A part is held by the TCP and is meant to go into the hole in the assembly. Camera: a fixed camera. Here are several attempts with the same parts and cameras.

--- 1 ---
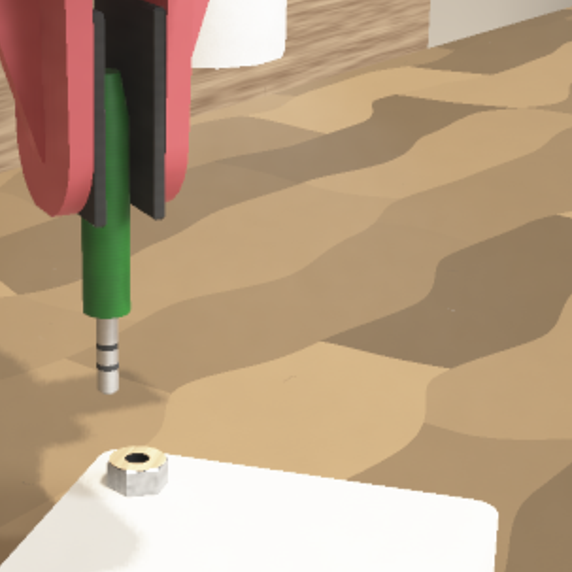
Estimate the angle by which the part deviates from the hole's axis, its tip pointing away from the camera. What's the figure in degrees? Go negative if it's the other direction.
0
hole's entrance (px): (137, 458)
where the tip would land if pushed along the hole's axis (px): (108, 452)
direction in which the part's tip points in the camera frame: [0.01, 0.94, 0.33]

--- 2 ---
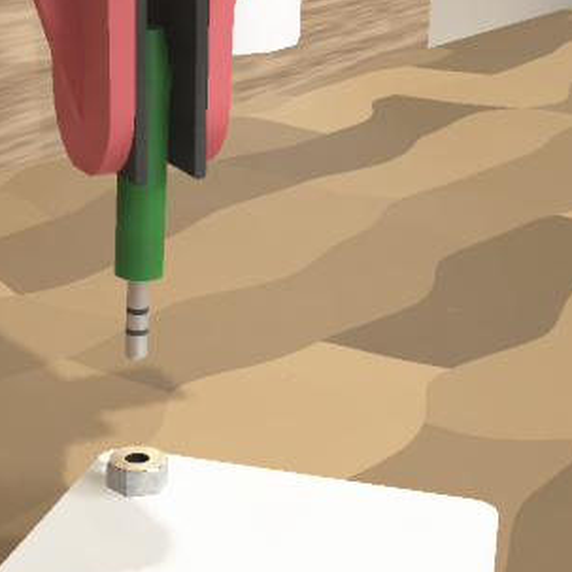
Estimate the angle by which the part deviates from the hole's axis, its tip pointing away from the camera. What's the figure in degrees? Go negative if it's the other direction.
-1
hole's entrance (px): (137, 458)
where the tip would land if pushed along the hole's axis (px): (136, 458)
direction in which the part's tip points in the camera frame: [-0.03, 0.95, 0.32]

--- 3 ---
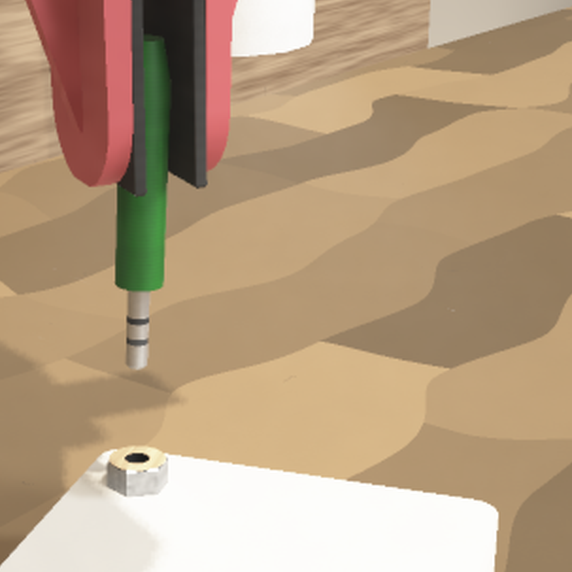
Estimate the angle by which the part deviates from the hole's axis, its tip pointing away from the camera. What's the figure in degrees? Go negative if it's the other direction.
0
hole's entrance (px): (137, 458)
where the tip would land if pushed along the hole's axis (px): (136, 461)
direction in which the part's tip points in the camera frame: [-0.03, 0.94, 0.34]

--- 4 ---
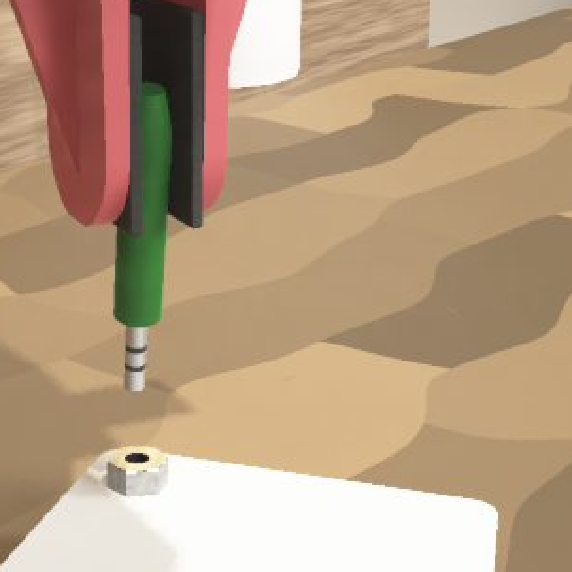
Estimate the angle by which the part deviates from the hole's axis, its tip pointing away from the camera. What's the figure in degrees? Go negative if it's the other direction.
11
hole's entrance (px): (137, 458)
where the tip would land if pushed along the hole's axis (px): (134, 450)
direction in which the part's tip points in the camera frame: [-0.04, 0.86, 0.52]

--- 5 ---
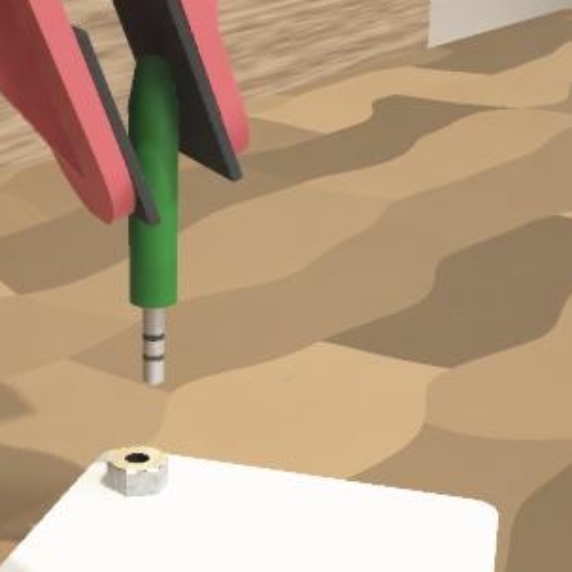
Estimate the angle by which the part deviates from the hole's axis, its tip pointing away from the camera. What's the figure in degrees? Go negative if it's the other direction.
0
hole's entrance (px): (137, 458)
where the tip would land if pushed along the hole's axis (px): (153, 455)
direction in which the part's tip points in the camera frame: [0.01, 0.94, 0.34]

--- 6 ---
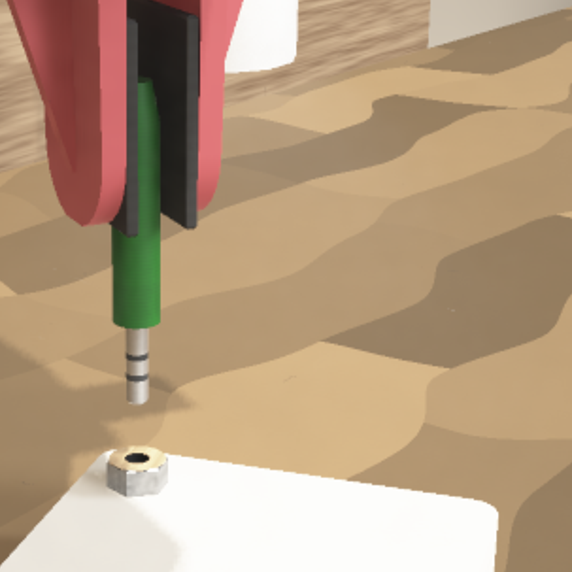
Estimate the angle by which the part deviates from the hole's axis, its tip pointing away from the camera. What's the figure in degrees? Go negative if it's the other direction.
0
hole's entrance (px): (137, 458)
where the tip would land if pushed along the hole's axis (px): (137, 458)
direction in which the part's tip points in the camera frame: [0.01, 0.94, 0.34]

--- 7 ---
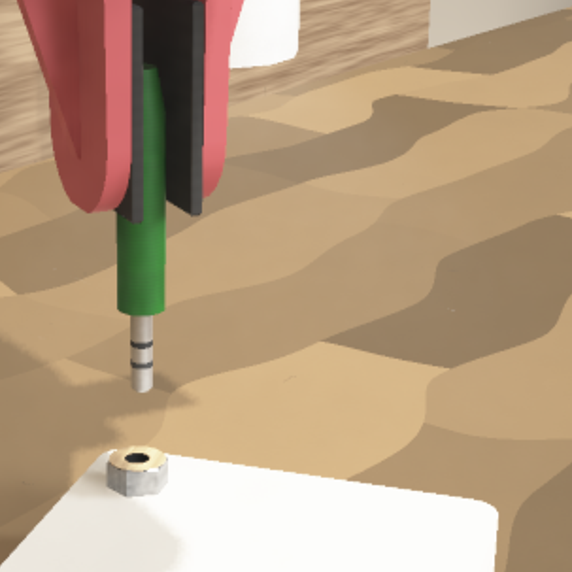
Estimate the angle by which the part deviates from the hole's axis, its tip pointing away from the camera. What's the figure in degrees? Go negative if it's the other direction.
0
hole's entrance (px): (137, 458)
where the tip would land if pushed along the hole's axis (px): (142, 456)
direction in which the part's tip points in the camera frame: [0.01, 0.94, 0.34]

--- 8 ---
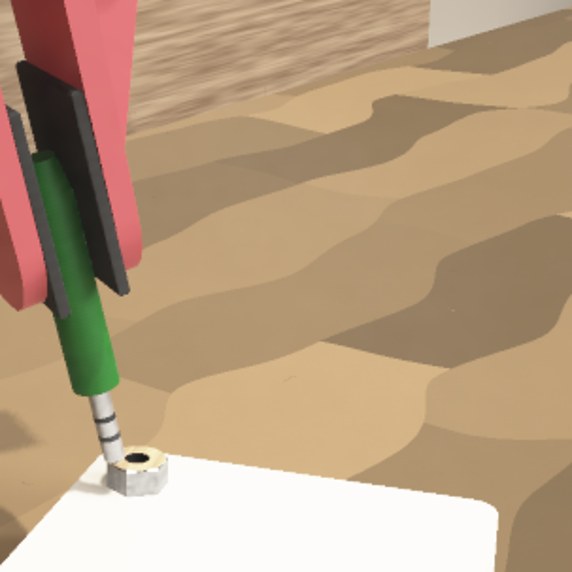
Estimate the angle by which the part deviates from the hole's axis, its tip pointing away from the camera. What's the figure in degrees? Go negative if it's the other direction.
5
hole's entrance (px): (137, 458)
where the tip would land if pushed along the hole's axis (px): (115, 470)
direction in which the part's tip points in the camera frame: [0.21, 0.89, 0.42]
